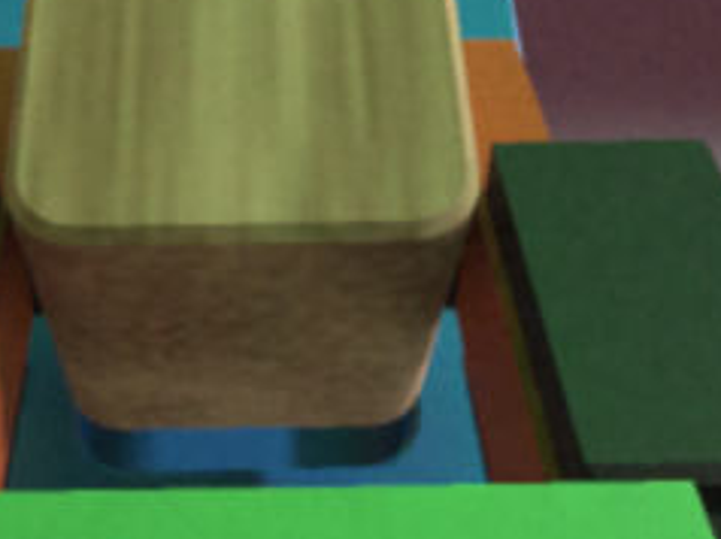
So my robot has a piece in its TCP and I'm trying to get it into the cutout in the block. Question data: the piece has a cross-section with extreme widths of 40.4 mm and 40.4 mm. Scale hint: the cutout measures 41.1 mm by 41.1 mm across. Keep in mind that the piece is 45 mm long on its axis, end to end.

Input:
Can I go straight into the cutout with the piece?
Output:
Yes. It's lined up and straight, so guide it straight in.
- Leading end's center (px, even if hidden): (244, 271)
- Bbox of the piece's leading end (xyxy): [78, 139, 413, 423]
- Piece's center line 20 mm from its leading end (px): (242, 185)
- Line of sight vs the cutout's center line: 26°
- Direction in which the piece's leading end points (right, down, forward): [0.00, 0.55, 0.84]
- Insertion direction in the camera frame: [0.00, 0.55, 0.84]
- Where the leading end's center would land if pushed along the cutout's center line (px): (244, 311)
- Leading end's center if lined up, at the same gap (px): (243, 271)
